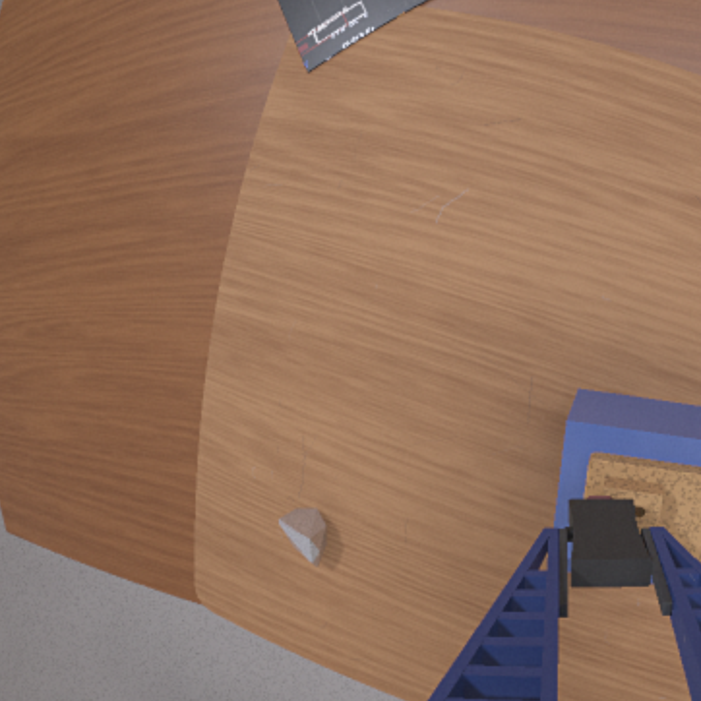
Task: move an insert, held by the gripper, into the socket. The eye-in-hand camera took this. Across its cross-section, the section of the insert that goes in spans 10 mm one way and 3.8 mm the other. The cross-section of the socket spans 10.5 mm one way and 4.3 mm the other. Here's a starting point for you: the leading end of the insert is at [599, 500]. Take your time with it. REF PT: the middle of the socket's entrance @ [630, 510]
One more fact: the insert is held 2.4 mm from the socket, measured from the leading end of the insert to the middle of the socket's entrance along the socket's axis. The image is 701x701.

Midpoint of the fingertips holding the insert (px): [604, 533]
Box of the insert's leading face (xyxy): [586, 495, 612, 505]
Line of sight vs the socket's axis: 24°
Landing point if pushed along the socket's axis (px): [599, 498]
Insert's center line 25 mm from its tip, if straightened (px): [596, 531]
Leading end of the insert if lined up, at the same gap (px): [630, 513]
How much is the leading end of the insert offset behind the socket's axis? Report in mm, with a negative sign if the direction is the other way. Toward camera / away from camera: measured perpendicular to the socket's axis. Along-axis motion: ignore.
-4.6
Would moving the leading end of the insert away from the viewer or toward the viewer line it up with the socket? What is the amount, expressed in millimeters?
4.6 mm away
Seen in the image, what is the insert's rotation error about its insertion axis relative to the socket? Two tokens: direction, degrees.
anticlockwise 7
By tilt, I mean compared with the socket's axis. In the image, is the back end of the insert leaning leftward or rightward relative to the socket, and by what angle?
Rightward, 6°
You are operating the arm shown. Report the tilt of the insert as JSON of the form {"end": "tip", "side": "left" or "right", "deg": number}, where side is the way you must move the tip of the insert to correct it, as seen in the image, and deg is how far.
{"end": "tip", "side": "right", "deg": 6}
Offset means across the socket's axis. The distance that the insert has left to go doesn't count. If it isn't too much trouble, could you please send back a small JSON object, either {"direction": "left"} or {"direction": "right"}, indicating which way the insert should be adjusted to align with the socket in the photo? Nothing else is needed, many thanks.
{"direction": "right"}
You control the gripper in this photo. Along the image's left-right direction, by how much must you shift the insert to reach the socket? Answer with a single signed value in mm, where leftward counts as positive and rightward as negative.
-11.1 mm
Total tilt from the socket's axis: 6°
